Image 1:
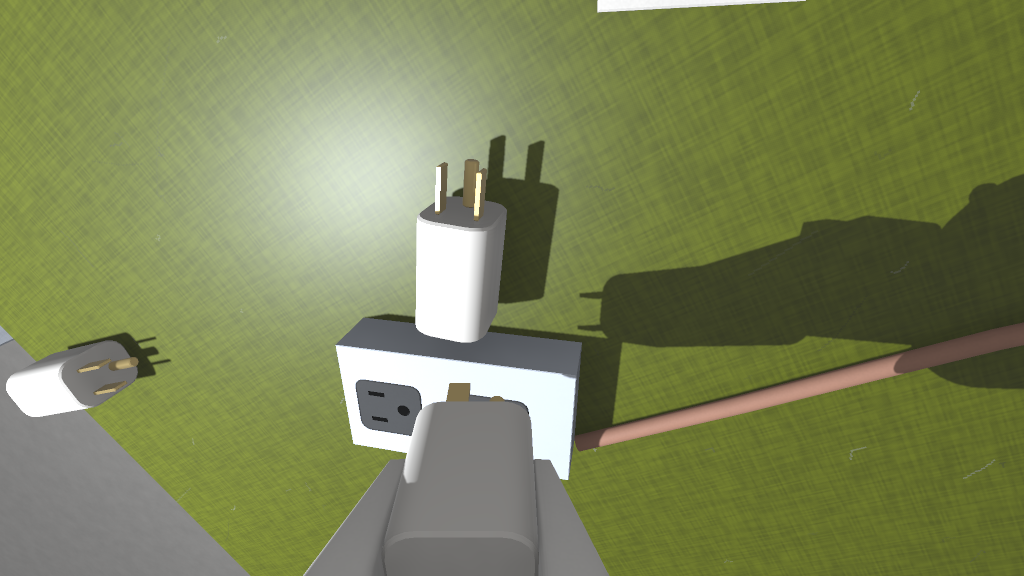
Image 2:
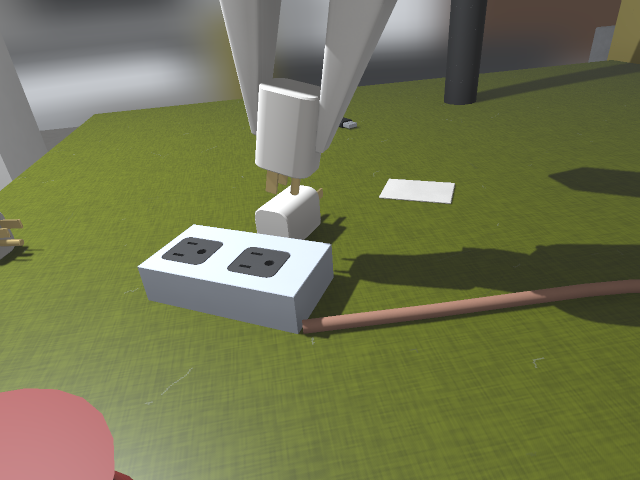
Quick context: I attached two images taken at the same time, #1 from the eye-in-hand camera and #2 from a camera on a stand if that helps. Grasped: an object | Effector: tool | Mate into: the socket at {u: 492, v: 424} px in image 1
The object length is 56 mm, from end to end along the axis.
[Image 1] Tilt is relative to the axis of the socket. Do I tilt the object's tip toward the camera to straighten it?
Yes.
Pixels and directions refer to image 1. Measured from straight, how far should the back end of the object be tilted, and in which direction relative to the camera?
4°, away from the camera
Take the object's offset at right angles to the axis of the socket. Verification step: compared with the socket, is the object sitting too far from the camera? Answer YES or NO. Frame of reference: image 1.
NO
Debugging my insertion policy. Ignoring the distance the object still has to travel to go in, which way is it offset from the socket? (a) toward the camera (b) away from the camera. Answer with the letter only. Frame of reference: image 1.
a
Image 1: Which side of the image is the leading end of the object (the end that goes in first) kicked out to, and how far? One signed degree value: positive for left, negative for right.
12°
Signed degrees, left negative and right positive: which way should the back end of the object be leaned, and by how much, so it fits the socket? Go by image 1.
-12°
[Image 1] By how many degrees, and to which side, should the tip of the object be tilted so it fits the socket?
12° to the right
